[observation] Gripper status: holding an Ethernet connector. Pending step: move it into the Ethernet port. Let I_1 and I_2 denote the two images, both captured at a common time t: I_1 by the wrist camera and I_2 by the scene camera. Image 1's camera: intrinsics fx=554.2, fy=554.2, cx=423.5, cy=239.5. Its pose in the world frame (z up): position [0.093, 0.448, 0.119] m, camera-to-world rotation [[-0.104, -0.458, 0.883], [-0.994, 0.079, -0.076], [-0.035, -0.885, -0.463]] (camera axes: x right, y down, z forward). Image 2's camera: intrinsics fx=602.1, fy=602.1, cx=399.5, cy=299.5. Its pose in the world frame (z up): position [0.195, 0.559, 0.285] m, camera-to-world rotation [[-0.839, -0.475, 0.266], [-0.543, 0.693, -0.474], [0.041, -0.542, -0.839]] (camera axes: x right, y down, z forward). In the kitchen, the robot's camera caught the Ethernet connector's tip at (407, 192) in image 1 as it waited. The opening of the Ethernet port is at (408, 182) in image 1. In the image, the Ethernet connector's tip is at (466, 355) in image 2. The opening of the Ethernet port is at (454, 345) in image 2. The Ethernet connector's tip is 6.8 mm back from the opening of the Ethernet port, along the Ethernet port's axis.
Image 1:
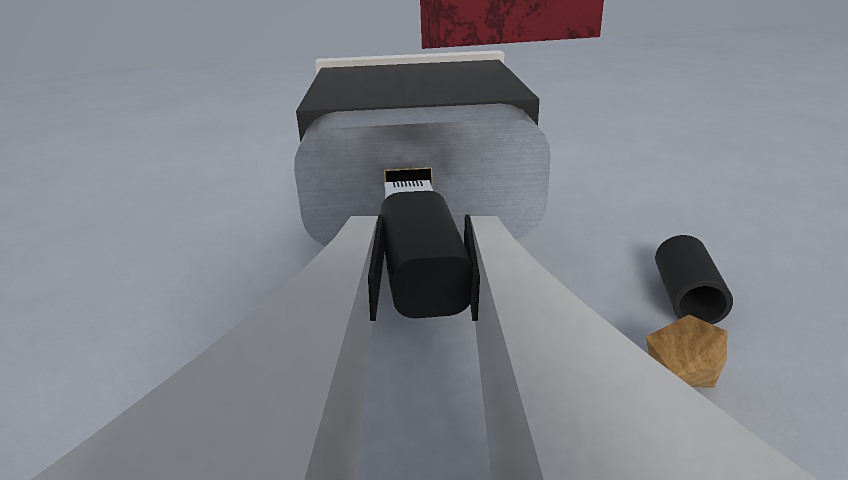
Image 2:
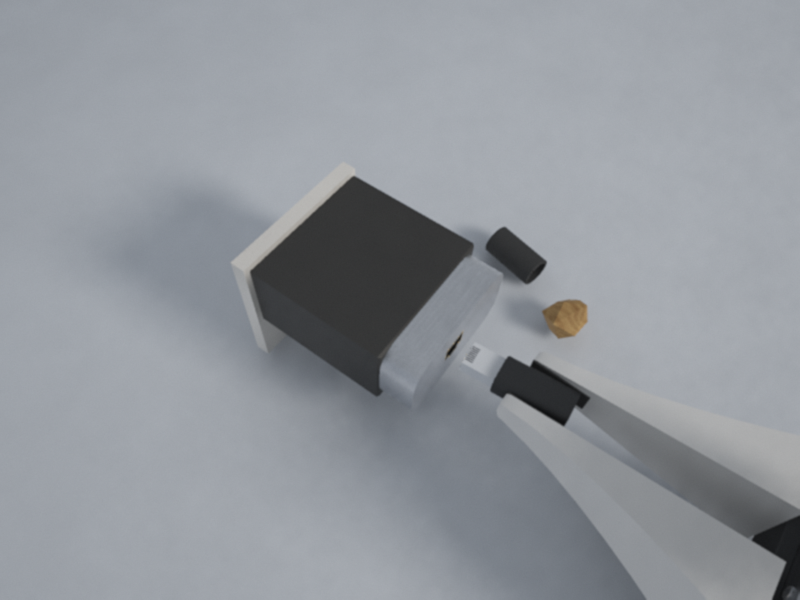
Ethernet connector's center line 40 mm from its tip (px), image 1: (428, 269)
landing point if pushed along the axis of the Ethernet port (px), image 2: (453, 347)
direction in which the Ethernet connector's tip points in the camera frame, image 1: [-0.13, -0.46, 0.88]
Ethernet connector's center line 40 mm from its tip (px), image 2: (554, 403)
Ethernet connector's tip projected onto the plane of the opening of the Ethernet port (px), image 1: (406, 183)
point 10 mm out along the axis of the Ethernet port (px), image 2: (474, 358)
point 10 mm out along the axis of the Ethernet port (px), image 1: (409, 196)
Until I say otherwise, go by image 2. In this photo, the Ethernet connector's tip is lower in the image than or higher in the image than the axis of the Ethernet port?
lower
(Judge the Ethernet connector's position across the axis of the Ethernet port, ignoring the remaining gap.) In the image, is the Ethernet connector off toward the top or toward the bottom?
Bottom
